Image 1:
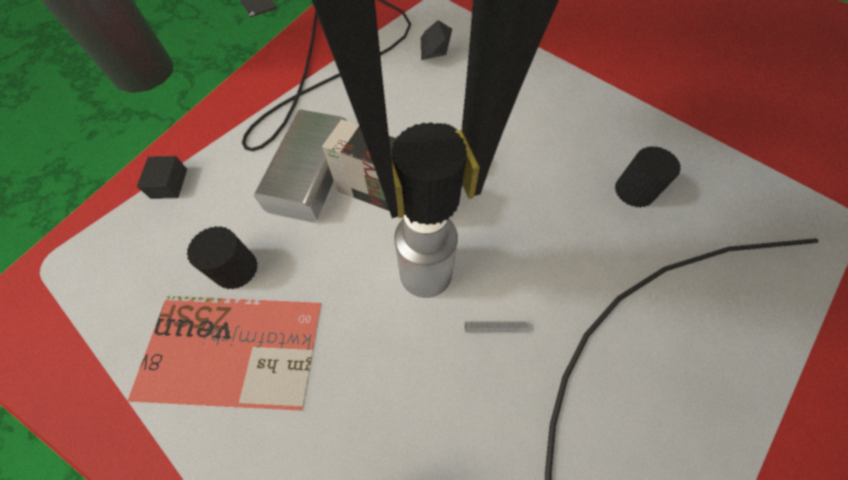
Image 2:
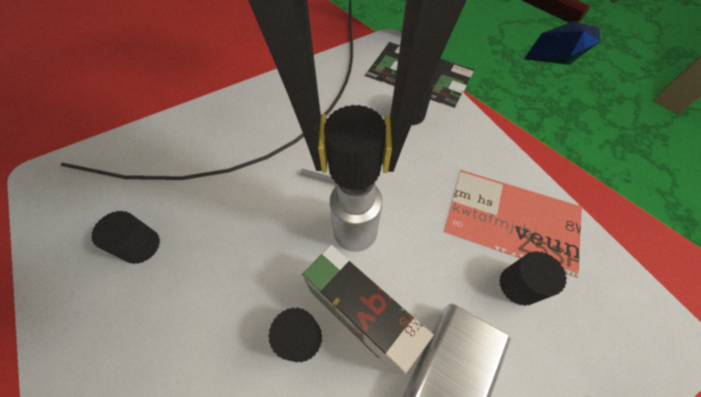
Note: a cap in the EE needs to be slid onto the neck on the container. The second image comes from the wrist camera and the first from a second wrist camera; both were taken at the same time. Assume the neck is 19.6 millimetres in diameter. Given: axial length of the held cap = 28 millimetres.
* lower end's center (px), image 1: (428, 197)
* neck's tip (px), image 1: (426, 213)
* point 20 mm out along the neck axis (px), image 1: (426, 185)
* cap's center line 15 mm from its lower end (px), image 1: (428, 174)
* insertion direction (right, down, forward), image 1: [0.00, 0.46, 0.89]
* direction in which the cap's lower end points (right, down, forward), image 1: [0.00, 0.46, 0.89]
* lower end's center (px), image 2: (354, 167)
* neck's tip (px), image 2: (356, 180)
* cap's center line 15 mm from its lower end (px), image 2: (354, 147)
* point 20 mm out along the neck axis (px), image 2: (356, 156)
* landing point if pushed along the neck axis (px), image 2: (354, 180)
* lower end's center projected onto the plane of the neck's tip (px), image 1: (428, 212)
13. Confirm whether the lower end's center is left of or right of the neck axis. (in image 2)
left
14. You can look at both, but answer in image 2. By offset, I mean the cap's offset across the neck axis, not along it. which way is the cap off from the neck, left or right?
left
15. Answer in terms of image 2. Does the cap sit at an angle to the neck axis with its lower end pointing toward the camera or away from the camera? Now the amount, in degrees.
0 deg
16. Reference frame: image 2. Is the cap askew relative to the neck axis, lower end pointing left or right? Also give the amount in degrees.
0 deg
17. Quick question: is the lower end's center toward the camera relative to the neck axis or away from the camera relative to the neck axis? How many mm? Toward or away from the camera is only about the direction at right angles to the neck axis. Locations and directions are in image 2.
0 mm
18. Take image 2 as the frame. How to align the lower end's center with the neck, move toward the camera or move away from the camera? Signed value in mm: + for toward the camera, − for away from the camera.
0
